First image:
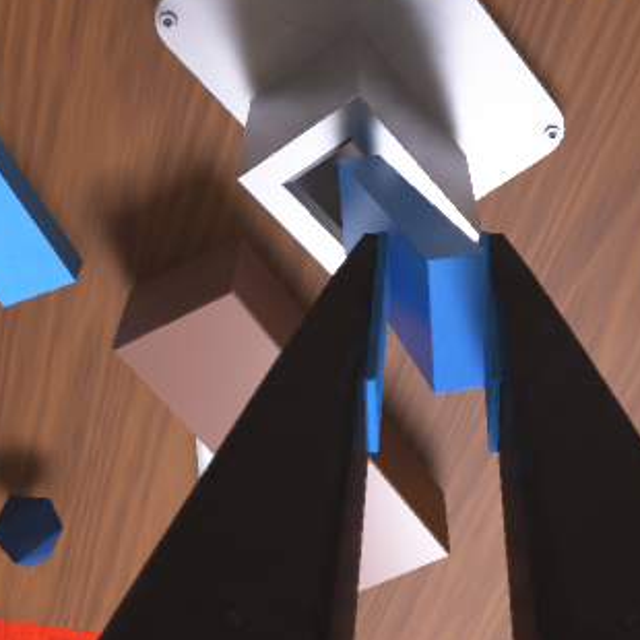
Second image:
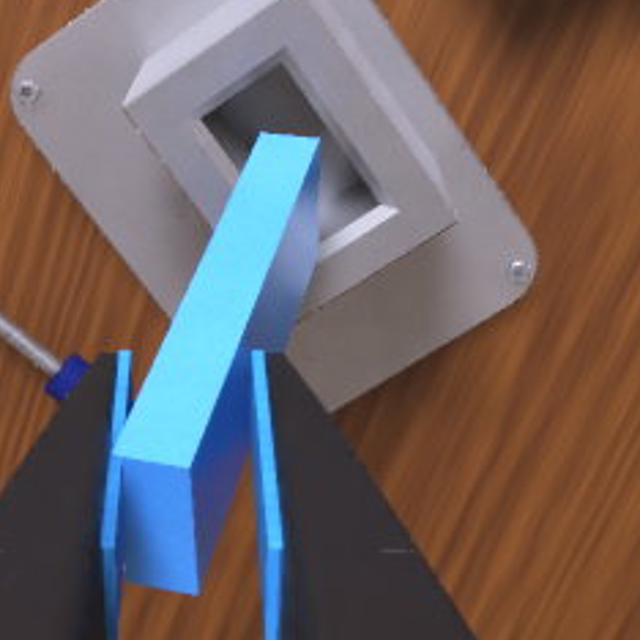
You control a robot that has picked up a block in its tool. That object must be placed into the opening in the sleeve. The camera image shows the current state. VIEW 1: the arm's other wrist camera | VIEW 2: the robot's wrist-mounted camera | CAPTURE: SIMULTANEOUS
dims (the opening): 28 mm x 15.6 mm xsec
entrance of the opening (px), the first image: (362,209)
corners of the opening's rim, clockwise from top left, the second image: (199,121), (281,64), (381,208), (300,260)
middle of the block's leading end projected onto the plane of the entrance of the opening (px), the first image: (361,195)
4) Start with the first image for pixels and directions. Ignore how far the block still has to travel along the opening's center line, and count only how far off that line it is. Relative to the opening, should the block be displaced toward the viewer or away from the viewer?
Away from the viewer
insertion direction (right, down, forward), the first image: [-0.07, -0.52, 0.85]
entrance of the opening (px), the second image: (291,165)
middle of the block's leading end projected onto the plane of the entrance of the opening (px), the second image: (290,187)
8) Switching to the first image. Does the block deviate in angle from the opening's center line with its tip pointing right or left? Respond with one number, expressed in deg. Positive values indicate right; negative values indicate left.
-12
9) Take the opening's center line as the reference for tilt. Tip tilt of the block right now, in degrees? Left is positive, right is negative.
+12°
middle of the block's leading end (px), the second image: (290,195)
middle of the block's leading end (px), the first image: (361,205)
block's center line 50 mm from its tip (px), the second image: (205,406)
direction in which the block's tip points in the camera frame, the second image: [0.27, -0.59, 0.76]
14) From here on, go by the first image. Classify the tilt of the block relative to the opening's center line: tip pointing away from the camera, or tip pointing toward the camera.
away
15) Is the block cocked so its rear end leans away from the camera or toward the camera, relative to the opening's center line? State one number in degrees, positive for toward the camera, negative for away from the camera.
17
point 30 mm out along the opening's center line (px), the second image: (291,222)
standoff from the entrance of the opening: 4 mm
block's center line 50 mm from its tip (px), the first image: (423,278)
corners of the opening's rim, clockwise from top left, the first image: (293,185), (350,146), (428,232), (373,267)
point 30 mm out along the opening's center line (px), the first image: (363,291)
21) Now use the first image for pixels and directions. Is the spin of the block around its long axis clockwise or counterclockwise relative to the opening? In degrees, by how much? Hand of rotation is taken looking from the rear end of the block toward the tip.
clockwise, 36°
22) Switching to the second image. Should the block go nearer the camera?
Yes
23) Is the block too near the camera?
No
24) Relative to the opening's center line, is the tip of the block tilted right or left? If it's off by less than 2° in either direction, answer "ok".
right
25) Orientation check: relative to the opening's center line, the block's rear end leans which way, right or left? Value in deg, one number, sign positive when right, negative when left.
-13
